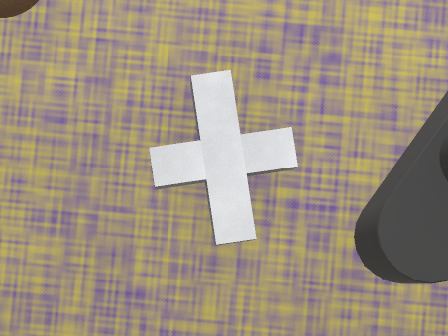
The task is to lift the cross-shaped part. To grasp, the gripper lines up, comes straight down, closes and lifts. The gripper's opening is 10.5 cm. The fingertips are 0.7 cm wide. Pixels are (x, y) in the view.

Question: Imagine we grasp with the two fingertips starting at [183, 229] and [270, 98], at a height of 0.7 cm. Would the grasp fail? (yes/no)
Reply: no
